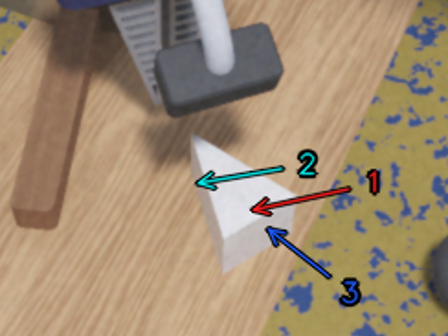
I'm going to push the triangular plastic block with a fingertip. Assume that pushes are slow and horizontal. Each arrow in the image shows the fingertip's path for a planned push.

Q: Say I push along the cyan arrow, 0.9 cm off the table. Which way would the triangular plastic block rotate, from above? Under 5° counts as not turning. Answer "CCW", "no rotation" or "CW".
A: CCW
